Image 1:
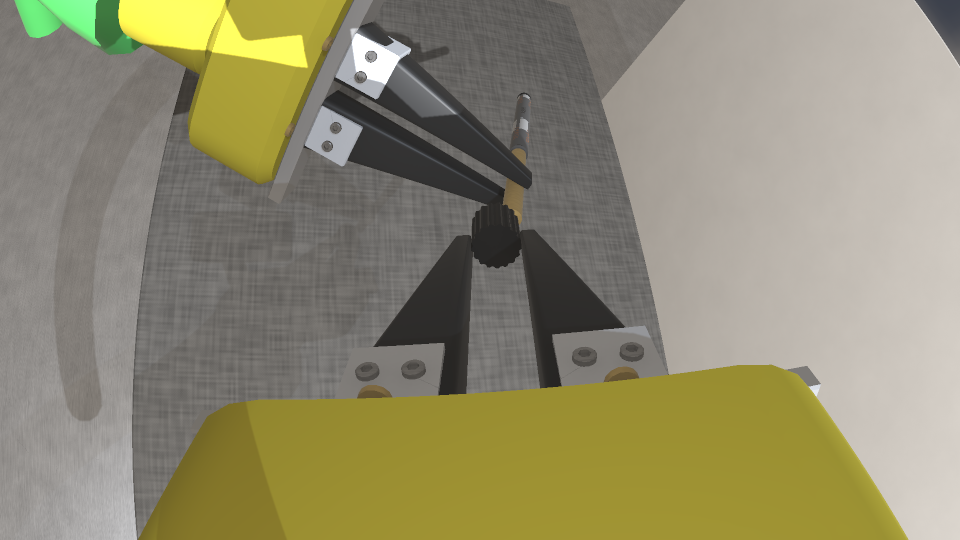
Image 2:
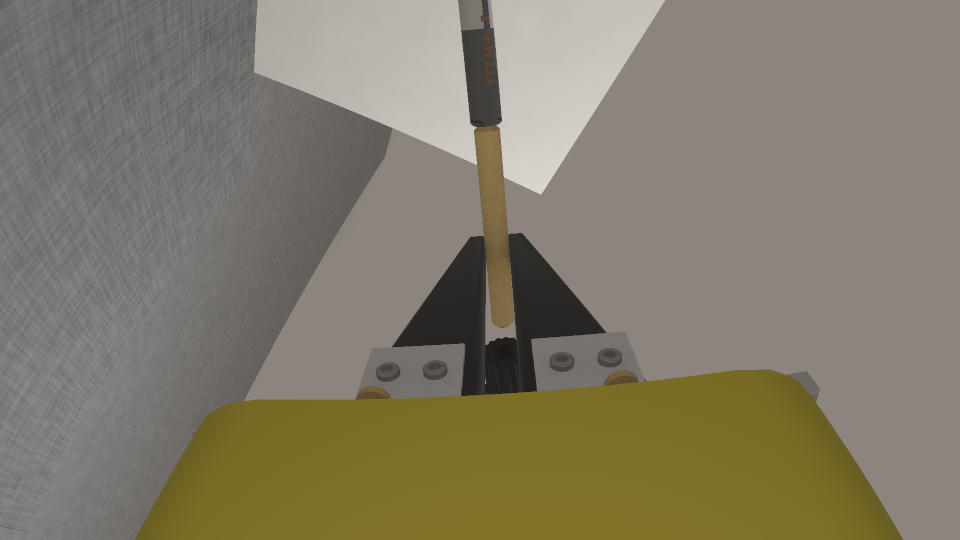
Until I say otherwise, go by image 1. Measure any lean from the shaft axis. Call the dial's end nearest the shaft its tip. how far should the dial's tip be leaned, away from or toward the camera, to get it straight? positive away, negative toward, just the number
-2°
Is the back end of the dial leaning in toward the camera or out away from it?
toward
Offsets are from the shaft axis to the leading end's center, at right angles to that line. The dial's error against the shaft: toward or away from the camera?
Toward
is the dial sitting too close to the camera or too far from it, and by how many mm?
too close to the camera, 1.7 mm
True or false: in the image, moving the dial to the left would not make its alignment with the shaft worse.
False
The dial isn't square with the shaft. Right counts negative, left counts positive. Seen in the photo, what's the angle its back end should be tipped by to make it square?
6°
